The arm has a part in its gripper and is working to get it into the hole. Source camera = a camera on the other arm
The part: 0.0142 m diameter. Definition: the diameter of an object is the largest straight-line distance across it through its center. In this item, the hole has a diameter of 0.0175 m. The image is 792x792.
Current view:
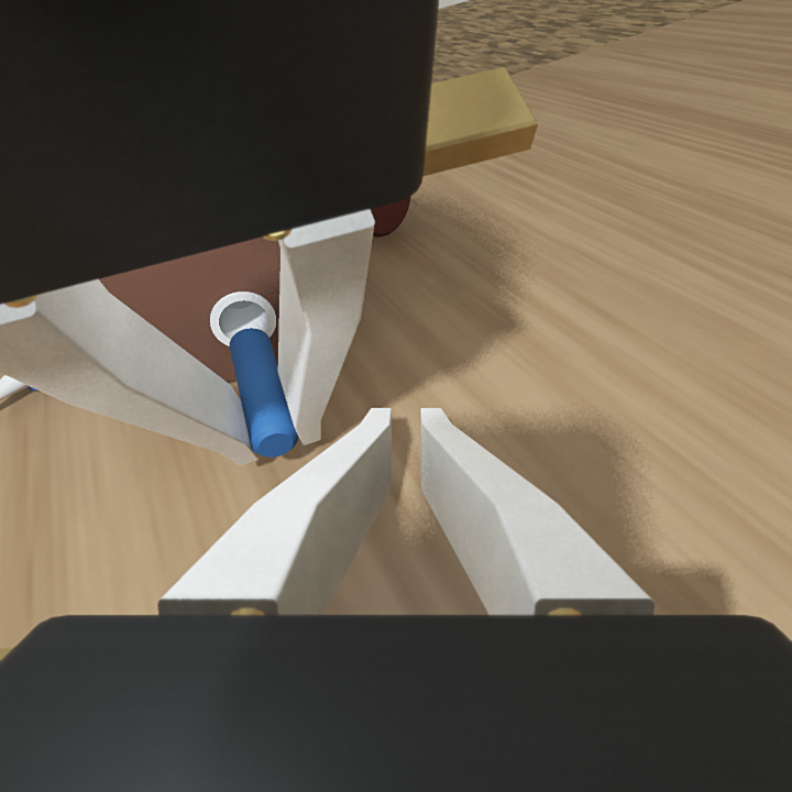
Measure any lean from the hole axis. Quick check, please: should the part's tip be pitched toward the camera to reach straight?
No
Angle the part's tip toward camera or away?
away
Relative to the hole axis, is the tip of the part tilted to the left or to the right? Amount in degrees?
1° left
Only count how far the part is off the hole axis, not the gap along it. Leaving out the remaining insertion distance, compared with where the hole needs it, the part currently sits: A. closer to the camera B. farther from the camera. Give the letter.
B
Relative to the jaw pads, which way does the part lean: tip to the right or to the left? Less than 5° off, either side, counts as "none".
none
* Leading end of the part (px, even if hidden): (249, 341)
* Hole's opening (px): (244, 321)
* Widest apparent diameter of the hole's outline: 50 px
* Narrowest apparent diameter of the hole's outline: 42 px
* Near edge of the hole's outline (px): (239, 300)
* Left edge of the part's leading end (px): (234, 343)
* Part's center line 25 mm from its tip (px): (261, 387)
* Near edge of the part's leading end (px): (246, 329)
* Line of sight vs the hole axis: 31°
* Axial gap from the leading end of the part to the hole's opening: 9.4 mm
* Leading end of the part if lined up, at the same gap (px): (246, 335)
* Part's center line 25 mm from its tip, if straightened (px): (258, 382)
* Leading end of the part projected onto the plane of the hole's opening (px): (246, 327)
